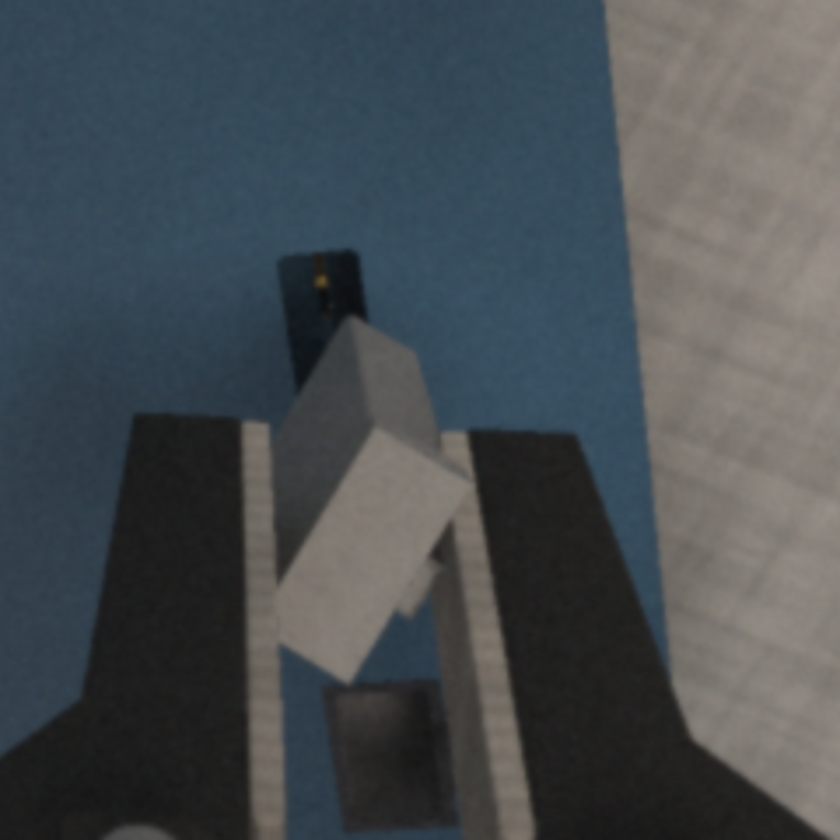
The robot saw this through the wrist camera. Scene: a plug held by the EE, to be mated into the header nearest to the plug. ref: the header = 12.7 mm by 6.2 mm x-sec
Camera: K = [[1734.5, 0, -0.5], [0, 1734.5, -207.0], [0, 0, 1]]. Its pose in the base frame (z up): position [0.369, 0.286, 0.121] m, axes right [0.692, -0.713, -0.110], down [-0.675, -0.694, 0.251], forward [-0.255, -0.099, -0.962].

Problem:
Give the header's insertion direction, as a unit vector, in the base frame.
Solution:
[0.00, 0.00, -1.00]
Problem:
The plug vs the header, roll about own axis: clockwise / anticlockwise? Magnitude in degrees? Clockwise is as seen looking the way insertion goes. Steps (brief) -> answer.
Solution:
Across its leading end, its midline runs from (303, 385) to (375, 428)
Matched to the header, that would run from (298, 410) to (380, 403)
So it's rolled about 38° clockwise
So: clockwise, 38°
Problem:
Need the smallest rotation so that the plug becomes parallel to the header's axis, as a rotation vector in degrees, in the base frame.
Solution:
[10, -8, 0]
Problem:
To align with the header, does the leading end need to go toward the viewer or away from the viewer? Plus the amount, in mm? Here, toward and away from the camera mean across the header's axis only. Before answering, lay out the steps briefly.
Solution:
Leading end at (339, 406), header at (327, 327)
Gap along the axis ≈ 13.1 mm
Pushed straight in, it lands at (325, 304)
Its miss has a component of 23.4 px toward the viewer
Scale that way ≈ 11.88 px/mm
Offset = 23.4 / 11.88 = 2.0 mm
So: away, 2.0 mm
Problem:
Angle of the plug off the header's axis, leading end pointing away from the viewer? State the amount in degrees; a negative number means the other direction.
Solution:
13
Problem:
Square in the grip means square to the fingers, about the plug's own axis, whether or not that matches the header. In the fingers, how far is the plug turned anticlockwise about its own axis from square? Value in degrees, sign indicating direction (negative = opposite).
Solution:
-29
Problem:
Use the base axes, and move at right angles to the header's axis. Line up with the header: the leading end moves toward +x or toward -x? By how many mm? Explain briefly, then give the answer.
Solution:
Move to the right ≈ -0.1 mm, along [0.80, -0.60, 0.00]
Move away from the viewer ≈ 2.0 mm, along [-0.60, -0.80, 0.00]
x: -0.1 × 0.8 + 2.0 × -0.6 = -1.3 mm
So: -x, 1.3 mm
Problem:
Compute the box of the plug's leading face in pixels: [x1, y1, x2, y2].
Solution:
[259, 311, 419, 501]
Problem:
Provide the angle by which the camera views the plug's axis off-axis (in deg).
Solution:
21°
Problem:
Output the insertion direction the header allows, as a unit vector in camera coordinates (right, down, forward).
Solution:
[0.11, -0.25, 0.96]
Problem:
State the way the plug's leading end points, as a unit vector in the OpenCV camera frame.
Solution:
[0.13, -0.04, 0.99]
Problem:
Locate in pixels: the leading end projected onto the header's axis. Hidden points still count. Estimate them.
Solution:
(341, 432)
